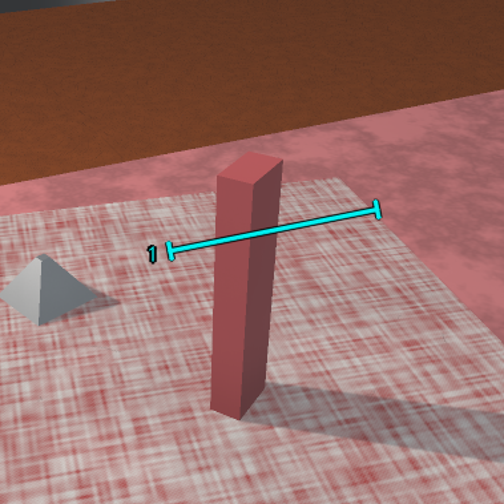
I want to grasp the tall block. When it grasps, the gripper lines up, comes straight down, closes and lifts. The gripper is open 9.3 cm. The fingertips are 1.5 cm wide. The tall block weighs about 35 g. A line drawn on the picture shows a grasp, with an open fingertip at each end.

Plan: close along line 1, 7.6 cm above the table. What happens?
A finger catches its edge, and pushes it aside.
